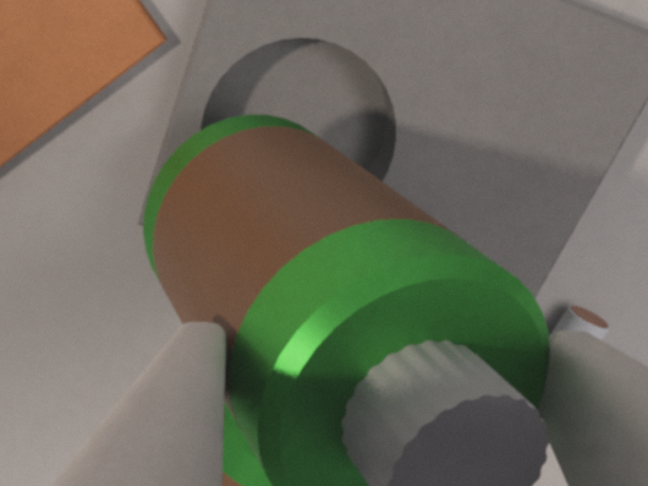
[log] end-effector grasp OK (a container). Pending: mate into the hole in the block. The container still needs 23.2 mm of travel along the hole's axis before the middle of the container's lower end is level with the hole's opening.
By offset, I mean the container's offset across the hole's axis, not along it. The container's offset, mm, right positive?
-11.8 mm

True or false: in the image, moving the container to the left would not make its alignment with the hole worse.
False

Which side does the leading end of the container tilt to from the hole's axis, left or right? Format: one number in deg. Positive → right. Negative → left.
-17

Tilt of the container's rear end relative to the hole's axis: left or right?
Right

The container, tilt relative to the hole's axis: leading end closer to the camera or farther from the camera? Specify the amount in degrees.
3 degrees closer

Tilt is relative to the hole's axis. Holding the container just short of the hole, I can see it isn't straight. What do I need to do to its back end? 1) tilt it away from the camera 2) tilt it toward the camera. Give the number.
2

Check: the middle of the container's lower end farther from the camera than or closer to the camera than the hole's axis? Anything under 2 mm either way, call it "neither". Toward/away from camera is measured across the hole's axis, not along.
Farther
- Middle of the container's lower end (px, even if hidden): [244, 217]
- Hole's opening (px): [297, 140]
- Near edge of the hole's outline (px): [288, 38]
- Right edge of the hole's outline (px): [396, 127]
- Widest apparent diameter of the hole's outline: 199 px
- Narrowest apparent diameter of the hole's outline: 191 px
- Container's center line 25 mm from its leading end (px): [292, 271]
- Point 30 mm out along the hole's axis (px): [307, 186]
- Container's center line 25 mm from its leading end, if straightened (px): [244, 271]
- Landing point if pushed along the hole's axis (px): [243, 178]
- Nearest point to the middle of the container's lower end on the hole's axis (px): [305, 174]
